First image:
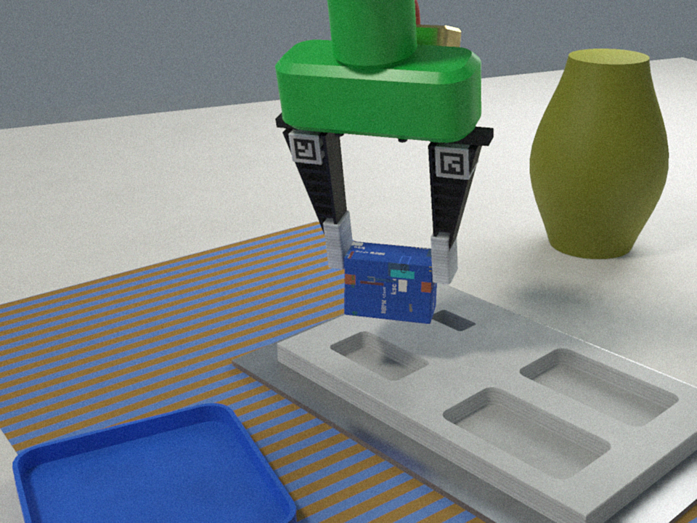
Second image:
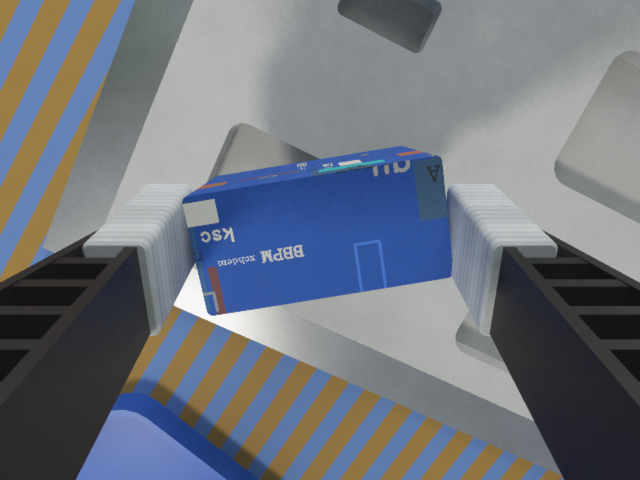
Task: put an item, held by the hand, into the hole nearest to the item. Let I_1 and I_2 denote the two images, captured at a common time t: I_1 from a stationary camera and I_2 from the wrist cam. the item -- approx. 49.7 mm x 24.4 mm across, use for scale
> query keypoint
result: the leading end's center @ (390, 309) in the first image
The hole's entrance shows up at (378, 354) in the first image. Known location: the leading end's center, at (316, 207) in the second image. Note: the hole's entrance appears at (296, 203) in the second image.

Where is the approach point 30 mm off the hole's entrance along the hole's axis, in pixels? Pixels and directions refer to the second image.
(292, 220)
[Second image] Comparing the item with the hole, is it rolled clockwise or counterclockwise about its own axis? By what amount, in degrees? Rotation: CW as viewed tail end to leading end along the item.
Counterclockwise, 35°
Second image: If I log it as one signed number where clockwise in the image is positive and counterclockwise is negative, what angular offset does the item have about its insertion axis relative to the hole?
-35°
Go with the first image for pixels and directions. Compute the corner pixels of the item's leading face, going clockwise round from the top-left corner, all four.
(353, 296), (436, 304), (430, 324), (343, 314)
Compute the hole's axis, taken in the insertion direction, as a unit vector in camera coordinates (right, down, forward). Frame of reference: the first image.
[0.01, 0.92, 0.40]
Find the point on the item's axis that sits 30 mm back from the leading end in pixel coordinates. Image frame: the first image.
(391, 262)
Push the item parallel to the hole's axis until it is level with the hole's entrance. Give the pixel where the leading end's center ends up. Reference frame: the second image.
(316, 193)
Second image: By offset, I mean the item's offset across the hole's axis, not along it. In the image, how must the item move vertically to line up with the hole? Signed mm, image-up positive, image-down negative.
-3.3 mm
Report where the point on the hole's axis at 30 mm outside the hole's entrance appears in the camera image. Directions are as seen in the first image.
(378, 309)
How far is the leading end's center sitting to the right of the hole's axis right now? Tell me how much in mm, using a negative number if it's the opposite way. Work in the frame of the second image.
6.2
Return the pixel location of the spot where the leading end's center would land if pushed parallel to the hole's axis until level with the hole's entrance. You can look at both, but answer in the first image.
(390, 354)
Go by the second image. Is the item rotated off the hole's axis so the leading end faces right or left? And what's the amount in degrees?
Left, 1°
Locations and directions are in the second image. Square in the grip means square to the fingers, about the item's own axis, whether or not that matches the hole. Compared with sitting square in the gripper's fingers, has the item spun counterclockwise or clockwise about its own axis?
Counterclockwise
